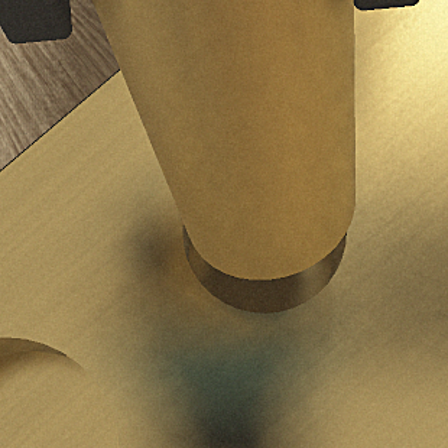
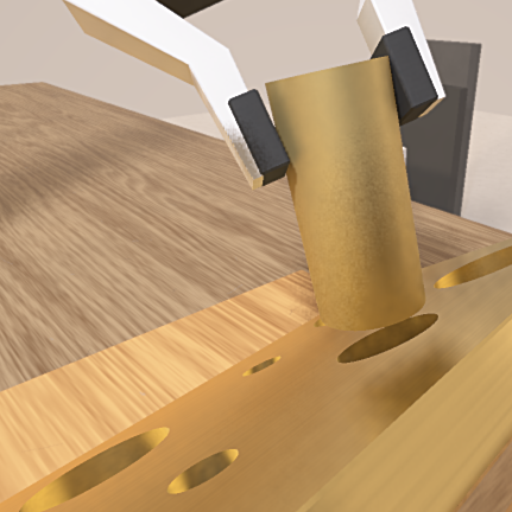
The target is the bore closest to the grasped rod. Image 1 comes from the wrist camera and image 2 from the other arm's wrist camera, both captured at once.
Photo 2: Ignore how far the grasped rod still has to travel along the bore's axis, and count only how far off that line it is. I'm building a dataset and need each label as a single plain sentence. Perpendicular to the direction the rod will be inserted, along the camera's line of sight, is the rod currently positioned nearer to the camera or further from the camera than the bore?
It is positioned nearer to the camera.
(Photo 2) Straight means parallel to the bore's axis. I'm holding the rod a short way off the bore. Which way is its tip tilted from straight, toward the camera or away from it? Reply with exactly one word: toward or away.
away
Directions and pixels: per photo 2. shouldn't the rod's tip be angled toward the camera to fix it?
yes
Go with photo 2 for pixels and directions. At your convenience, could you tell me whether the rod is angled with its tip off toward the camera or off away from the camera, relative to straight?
Away
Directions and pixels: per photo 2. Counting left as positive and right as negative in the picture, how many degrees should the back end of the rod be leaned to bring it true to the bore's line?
12°
